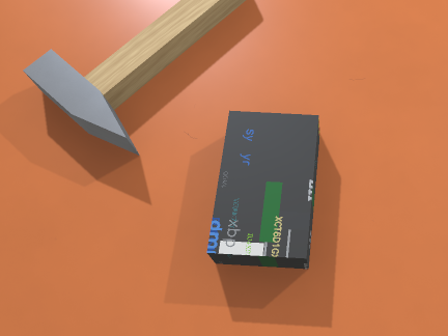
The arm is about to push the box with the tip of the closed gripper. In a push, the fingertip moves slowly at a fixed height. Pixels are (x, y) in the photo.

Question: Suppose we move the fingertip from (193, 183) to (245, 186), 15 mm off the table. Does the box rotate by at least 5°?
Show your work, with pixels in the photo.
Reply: In the photo, it goes mostly right.
The center of mass is at (268, 188).
The push's line passes through the center of mass.
Pushing right, through the center of mass, slides it with almost no turn.
Answer: No
